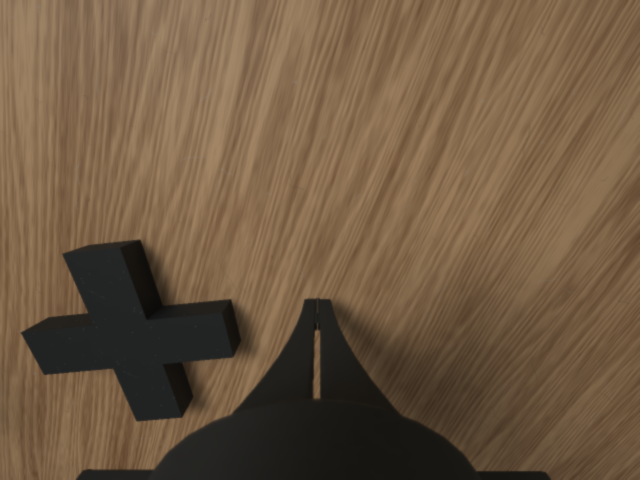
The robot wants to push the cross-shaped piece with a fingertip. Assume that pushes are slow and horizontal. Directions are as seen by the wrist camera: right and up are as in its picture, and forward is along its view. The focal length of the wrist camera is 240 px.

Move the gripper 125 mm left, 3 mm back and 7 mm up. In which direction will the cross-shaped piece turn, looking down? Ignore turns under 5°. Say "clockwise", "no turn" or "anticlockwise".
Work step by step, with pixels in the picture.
The push goes from [317, 301] to [84, 289].
In the picture, it goes mostly left.
The center of mass is at [138, 336]. Projected to the push's height, it's at [134, 340].
The push's line passes above the center of mass.
Pushing left, above the center of mass, turns it counterclockwise.
Answer: anticlockwise
